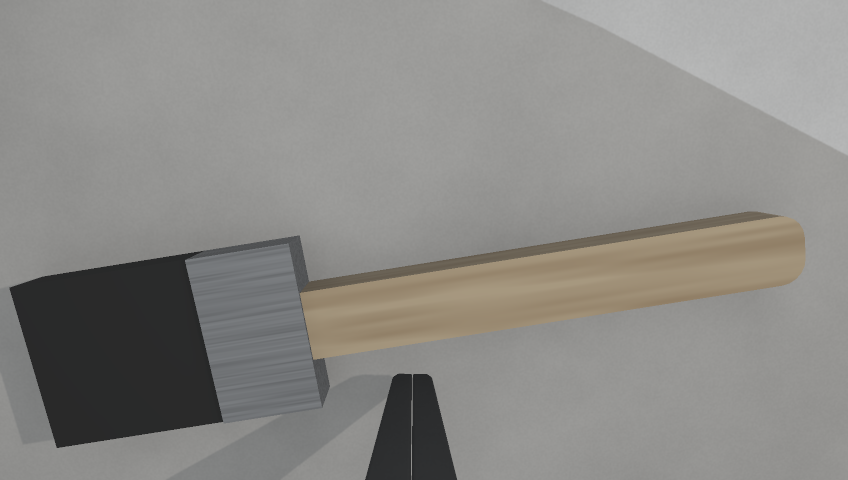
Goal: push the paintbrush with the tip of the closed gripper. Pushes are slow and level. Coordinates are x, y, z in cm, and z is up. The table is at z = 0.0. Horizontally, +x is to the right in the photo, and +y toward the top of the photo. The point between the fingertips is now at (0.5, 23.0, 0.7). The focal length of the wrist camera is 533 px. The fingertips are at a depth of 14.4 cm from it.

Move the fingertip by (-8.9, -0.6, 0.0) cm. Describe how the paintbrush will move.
It slides, and turns clockwise by about 25° (seen from above).
